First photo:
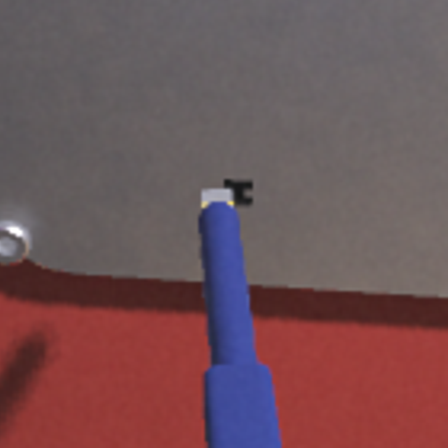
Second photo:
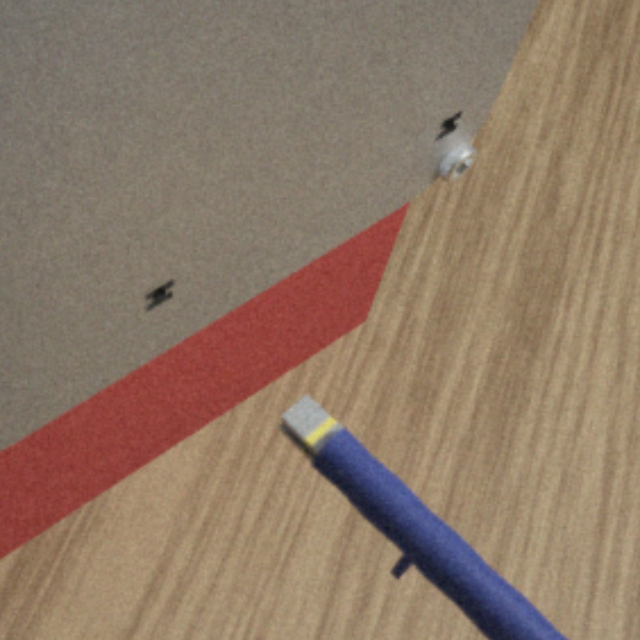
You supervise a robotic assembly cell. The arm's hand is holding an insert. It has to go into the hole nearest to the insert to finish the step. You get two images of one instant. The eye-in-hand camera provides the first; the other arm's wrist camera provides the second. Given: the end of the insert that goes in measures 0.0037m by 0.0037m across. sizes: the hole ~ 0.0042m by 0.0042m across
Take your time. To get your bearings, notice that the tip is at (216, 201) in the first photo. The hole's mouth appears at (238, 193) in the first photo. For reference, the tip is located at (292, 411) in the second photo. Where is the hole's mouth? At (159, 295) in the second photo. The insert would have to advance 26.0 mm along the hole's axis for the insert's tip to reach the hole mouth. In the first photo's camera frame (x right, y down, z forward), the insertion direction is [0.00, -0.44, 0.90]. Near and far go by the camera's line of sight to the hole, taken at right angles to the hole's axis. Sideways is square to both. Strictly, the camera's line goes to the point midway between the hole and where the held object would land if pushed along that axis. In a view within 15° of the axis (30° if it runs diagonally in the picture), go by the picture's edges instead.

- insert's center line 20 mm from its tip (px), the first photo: (226, 293)
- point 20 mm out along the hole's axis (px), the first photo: (233, 265)
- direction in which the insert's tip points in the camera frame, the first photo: [-0.10, -0.47, 0.88]
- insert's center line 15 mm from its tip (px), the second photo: (404, 519)
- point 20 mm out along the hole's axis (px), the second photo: (260, 412)
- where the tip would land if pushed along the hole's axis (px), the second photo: (145, 245)
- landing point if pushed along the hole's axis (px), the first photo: (224, 112)

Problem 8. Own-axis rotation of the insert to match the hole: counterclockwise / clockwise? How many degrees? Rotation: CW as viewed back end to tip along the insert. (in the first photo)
Can't tell exactly from this view: somewhere between 10° clockwise and 23° counterclockwise. I'd look again from closer, or from another side.

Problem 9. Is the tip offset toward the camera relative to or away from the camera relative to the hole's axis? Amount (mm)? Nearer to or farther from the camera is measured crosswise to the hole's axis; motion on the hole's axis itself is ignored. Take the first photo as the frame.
12.8 mm toward

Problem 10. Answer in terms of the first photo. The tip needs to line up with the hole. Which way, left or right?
right

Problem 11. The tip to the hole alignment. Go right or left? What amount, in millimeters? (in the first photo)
2.8 mm right

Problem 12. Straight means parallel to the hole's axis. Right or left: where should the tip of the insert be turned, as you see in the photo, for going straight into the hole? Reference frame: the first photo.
right

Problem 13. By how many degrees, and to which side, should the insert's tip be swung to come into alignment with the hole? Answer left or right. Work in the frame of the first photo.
6 degrees, right

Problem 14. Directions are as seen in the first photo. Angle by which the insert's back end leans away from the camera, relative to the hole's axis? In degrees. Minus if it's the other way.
2

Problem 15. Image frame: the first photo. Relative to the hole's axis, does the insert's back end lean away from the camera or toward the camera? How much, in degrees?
2° away
